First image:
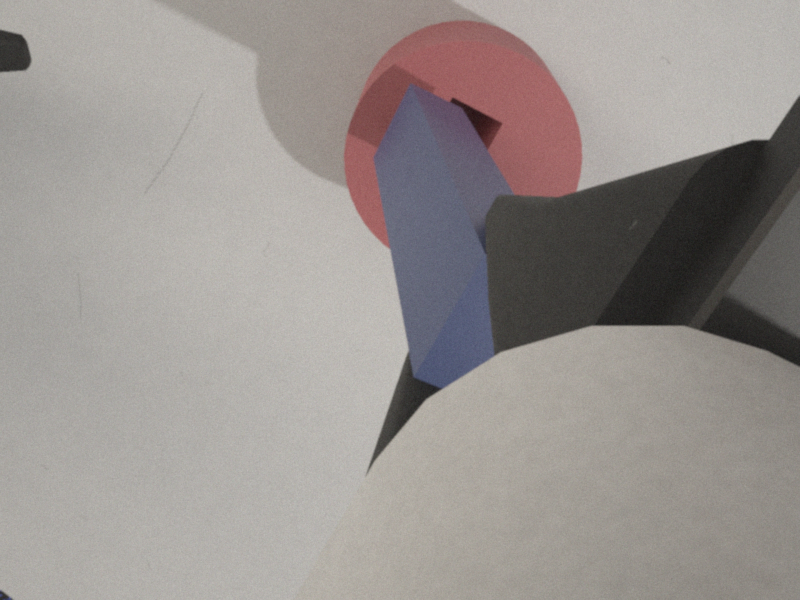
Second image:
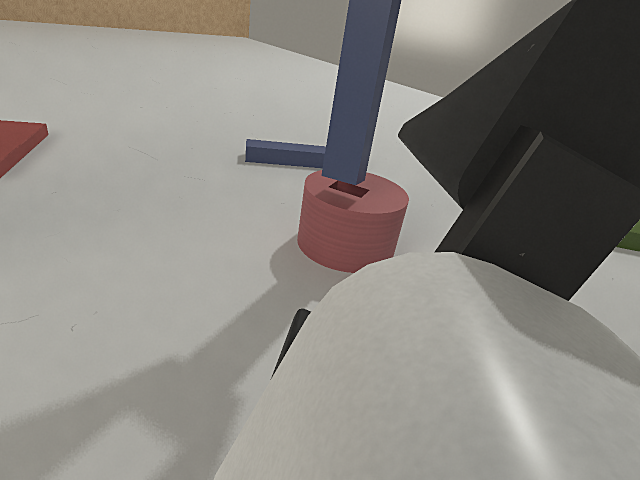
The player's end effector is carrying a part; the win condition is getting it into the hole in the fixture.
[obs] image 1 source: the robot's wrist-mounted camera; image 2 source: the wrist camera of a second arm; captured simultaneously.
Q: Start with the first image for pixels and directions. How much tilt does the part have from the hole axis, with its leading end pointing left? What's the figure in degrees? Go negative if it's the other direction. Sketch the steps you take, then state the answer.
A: Leading end at (417, 133)
50 mm back along its center line: (441, 197)
If it were straight, that would be at (411, 194)
The difference has a component of 29.9 px right
At about 4.91 px/mm, that's 29.9 / 4.91 = 6.1 mm
Its back end leans asin(6.1 / 50) = 7° that way, so its leading end points left
Answer: 7
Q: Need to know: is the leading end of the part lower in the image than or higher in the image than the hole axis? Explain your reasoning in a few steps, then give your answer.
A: Leading end at (417, 133), hole at (458, 146)
Gap along the axis ≈ 10.4 mm
Pushed straight in, it lands at (418, 123)
Its miss has a component of 22.2 px up in the image
Scale that way ≈ 3.69 px/mm
Offset = 22.2 / 3.69 = 6.0 mm
Answer: Higher
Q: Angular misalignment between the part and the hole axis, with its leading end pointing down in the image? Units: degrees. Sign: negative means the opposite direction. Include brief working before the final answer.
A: Leading end at (417, 133)
50 mm back along its center line: (441, 197)
If it were straight, that would be at (411, 194)
The difference has a component of 3.5 px down in the image
At about 4.7 px/mm, that's 3.5 / 4.7 = 0.7 mm
Its back end leans asin(0.7 / 50) = 1° that way, so its leading end points up in the image
Answer: -1
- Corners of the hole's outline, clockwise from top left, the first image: (452, 96), (502, 123), (463, 192), (414, 168)
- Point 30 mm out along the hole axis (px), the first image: (460, 179)
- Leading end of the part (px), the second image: (343, 178)
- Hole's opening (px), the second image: (349, 188)
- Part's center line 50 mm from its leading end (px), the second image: (360, 86)
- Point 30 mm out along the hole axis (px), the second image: (358, 140)
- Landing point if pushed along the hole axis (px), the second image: (340, 194)
